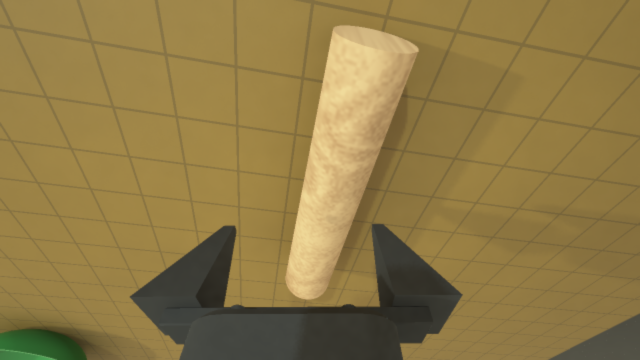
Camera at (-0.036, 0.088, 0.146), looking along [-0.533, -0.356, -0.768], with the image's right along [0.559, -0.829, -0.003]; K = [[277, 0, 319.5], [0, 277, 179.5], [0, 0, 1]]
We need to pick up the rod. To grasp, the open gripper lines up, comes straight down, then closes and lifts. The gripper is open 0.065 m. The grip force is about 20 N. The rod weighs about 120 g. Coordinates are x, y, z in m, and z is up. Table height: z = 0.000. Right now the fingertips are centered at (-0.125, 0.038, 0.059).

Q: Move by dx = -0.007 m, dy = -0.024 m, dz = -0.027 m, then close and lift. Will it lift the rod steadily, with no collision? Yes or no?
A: No

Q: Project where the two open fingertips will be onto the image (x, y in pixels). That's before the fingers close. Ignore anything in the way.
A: (278, 213) and (387, 212)
